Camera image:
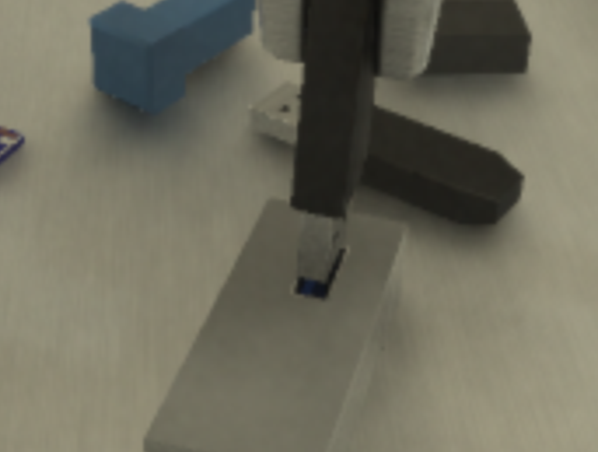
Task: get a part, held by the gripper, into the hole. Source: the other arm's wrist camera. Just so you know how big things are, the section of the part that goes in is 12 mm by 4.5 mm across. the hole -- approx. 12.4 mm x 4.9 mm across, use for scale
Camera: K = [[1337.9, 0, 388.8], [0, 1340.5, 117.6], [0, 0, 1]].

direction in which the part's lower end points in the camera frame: [-0.11, 0.85, 0.52]
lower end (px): (321, 255)
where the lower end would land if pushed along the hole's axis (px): (320, 269)

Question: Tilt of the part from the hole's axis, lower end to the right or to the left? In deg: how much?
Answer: 3° left

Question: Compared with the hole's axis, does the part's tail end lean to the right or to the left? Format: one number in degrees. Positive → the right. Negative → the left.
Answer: 3
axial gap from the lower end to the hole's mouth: 2.5 mm
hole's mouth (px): (320, 270)
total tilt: 3°
